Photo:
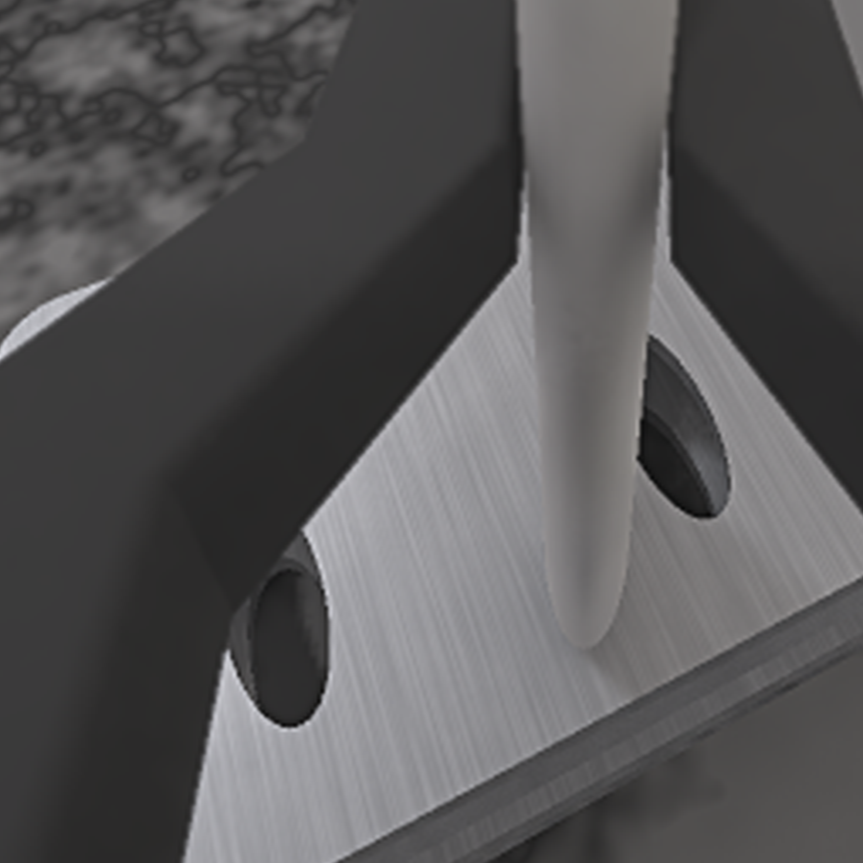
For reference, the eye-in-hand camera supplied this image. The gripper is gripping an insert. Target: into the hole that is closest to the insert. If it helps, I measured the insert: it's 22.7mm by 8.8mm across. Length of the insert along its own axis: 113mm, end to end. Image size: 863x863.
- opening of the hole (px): (664, 417)
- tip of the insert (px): (587, 523)
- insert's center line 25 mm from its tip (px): (589, 425)
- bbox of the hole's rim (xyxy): [603, 326, 730, 520]
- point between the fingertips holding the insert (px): (598, 2)
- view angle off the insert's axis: 18°
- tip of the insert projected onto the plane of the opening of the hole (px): (587, 528)

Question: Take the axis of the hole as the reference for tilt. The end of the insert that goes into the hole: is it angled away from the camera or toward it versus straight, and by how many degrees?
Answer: Away from the camera, 5°

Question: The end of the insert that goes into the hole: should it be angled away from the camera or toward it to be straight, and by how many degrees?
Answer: Toward the camera, 5°

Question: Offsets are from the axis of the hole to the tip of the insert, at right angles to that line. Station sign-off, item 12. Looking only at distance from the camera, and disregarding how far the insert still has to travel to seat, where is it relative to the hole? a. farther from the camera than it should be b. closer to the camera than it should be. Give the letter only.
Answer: b

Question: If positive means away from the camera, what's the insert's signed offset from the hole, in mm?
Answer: -12 mm

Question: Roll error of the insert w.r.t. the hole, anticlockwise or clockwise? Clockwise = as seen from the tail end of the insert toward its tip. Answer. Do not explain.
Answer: clockwise
